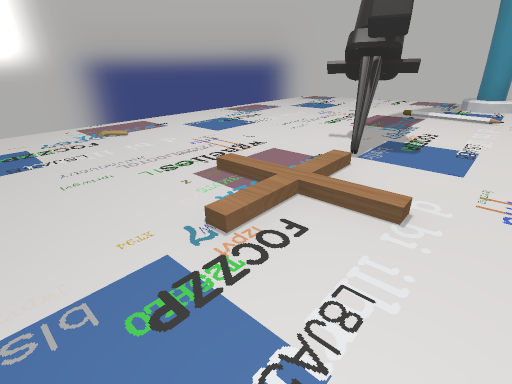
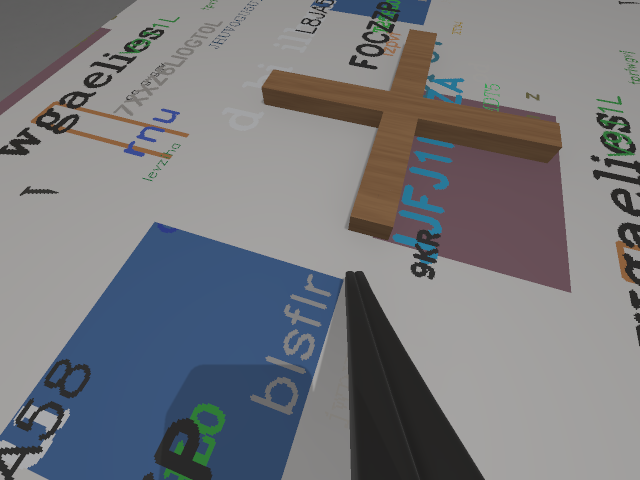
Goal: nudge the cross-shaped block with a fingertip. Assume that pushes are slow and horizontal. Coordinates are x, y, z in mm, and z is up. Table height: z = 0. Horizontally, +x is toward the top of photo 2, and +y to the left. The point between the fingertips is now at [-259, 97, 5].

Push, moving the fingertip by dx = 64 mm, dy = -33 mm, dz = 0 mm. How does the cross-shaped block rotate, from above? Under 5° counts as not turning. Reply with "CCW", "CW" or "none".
CCW

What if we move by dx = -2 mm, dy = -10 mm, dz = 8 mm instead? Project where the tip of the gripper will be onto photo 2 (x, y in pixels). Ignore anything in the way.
[382, 276]

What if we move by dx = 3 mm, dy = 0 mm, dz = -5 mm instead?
[352, 276]

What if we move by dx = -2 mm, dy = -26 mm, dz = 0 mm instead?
[419, 285]

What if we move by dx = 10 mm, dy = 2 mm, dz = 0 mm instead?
[346, 256]

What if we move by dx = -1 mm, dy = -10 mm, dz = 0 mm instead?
[379, 283]
